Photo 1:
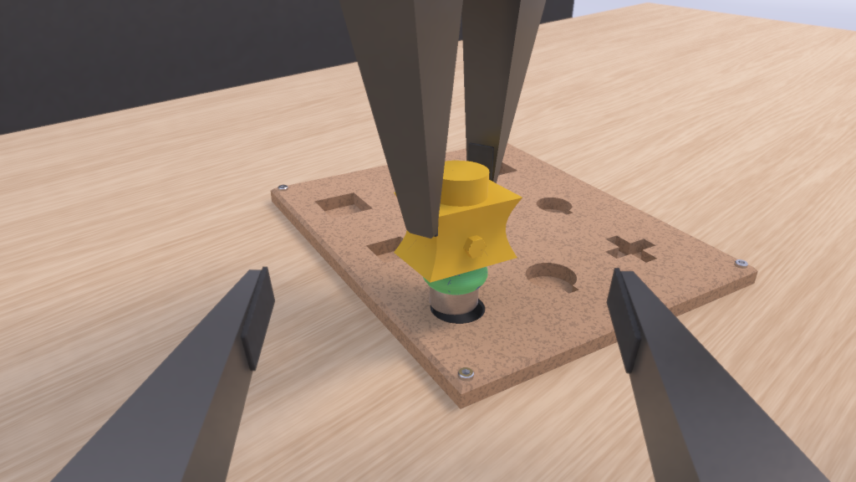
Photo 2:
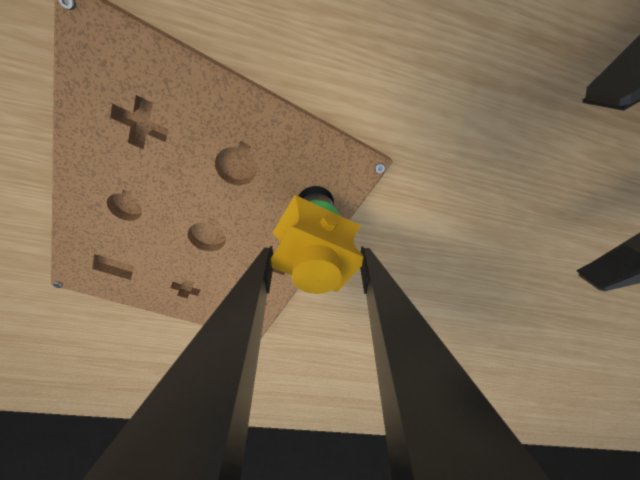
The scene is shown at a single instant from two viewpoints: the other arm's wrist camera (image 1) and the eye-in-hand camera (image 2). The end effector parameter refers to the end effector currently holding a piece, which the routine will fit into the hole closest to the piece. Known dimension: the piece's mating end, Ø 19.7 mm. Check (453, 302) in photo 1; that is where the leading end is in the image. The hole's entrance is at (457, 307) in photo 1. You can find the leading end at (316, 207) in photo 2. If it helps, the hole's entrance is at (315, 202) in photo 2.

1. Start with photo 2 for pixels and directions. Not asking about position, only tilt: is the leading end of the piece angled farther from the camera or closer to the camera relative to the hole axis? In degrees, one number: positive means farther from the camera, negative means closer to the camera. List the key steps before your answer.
If it were straight, the piece would be seen about 33° from end-on
It's seen about 34° from end-on
Its tail end leans 34 - 33 = 1° farther from the camera, so its leading end points closer to the camera
So: -1
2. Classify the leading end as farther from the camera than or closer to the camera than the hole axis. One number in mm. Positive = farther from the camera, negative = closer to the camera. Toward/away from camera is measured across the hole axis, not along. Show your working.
Photo 2: leading end at (316, 207), hole at (315, 202)
Photo 1: leading end at (453, 302), hole at (457, 307)
Let g be the gap along the axis, d the offset away from photo 2's camera, and s the offset to the right in photo 2
s ≈ 0.7 mm
In photo 2 it looks 2.7 mm out along the axis: 0.53 g + 0.85 d = 2.7
In photo 1 it looks 2.0 mm out along the axis: 0.82 g + 0.21 d - 0.52 s = 2.0
Solving: g = 2.5 mm, d = 1.6 mm
So: 1.6
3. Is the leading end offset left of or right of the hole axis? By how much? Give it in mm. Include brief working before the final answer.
Leading end at (316, 207), hole at (315, 202)
Gap along the axis ≈ 2.4 mm
Pushed straight in, it lands at (316, 204)
Its miss has a component of 1.1 px right
Scale that way ≈ 1.68 px/mm
Offset = 1.1 / 1.68 = 0.7 mm
So: right, 0.7 mm
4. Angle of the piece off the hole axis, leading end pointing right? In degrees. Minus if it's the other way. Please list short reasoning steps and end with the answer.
Leading end at (316, 207)
50 mm back along its center line: (316, 268)
If it were straight, that would be at (321, 266)
The difference has a component of 5.1 px left
At about 2.19 px/mm, that's 5.1 / 2.19 = 2.3 mm
Its tail end leans asin(2.3 / 50) = 3° that way, so its leading end points right
So: 3
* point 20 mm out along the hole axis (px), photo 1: (459, 264)
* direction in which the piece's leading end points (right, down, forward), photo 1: [-0.02, 0.90, 0.44]
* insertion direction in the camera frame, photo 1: [-0.02, 0.88, 0.48]
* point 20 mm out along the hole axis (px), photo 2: (316, 222)
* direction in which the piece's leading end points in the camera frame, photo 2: [0.02, -0.63, 0.77]
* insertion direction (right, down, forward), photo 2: [-0.03, -0.61, 0.79]
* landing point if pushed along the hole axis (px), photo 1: (453, 307)
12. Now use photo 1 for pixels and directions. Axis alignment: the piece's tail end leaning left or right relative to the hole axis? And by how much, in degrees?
0 deg
